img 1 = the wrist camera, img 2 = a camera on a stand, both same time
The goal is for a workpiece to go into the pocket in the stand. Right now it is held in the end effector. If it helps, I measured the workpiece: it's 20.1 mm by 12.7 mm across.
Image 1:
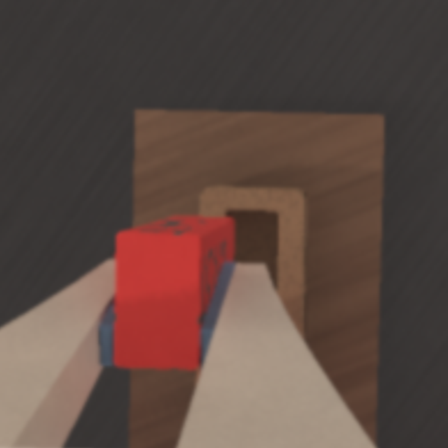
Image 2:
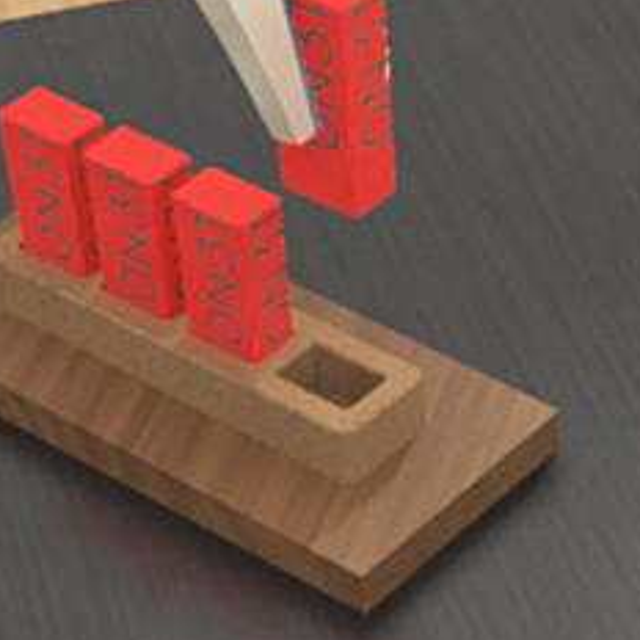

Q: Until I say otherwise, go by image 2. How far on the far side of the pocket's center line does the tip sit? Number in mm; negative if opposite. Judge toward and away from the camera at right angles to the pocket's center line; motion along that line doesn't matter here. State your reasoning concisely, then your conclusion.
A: Tip at [339, 187], pocket at [330, 374]
Gap along the axis ≈ 44.1 mm
Pushed straight in, it lands at [352, 361]
Its miss has a component of 11.4 px away from the camera
Scale that way ≈ 2.93 px/mm
Offset = 11.4 / 2.93 = 3.9 mm
=> +3.9

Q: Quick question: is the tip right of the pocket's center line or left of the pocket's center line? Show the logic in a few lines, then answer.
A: Tip at [339, 187], pocket at [330, 374]
Gap along the axis ≈ 44.1 mm
Pushed straight in, it lands at [352, 361]
Its miss has a component of 23.7 px right
Scale that way ≈ 4.68 px/mm
Offset = 23.7 / 4.68 = 5.1 mm
=> right
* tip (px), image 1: [201, 266]
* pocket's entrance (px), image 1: [251, 251]
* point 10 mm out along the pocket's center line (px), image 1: [248, 255]
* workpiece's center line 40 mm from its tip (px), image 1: [165, 294]
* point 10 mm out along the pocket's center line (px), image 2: [326, 337]
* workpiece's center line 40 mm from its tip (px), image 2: [325, 10]
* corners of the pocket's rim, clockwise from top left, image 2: [272, 372], [313, 341], [387, 377], [346, 409]
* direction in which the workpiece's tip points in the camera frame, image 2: [0.03, 0.67, 0.74]
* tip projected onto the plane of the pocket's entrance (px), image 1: [226, 247]
